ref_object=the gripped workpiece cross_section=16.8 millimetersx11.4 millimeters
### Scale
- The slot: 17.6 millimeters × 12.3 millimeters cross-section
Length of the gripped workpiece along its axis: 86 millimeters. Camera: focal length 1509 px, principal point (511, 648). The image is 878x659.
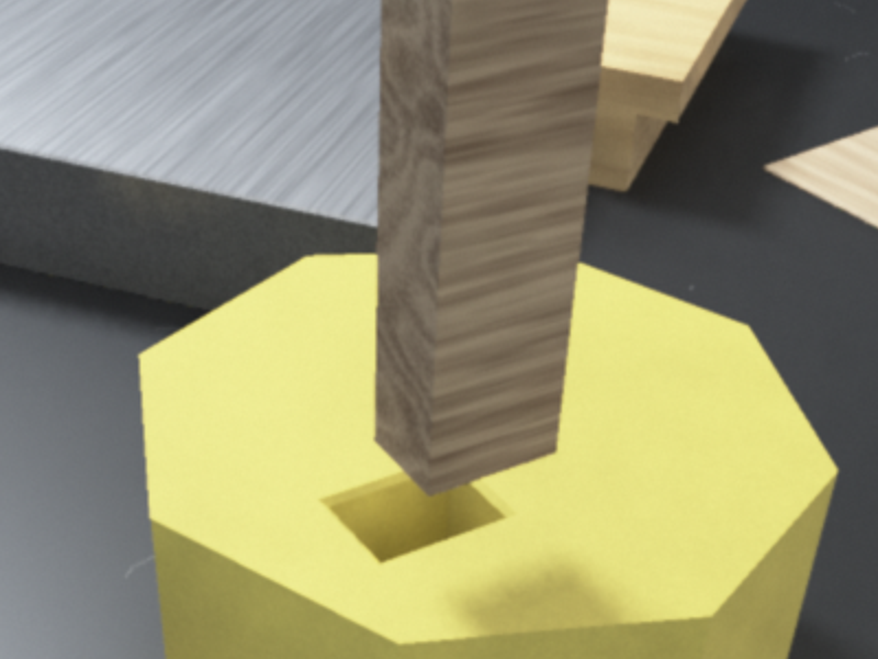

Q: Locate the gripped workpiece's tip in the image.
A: (465, 451)
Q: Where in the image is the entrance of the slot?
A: (417, 506)
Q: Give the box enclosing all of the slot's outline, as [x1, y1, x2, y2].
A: [327, 459, 508, 558]
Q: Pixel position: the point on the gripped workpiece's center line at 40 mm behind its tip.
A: (488, 97)
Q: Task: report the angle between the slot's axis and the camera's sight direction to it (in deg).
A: 52.9 deg
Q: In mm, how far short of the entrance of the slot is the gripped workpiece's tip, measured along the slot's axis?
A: 12.0 mm
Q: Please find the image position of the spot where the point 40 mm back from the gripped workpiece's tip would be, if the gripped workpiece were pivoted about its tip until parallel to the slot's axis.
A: (488, 97)
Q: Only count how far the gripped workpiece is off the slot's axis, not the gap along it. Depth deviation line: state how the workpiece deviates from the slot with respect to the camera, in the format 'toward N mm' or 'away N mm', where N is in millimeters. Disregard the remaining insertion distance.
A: toward 5.3 mm
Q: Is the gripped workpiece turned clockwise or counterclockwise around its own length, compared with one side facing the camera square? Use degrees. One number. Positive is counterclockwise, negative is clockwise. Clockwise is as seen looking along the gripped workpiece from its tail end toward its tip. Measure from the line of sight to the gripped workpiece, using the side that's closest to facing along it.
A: +35.2
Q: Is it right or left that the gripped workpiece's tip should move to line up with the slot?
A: left
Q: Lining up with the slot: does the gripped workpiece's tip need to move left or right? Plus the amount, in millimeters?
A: left, 5.1 mm
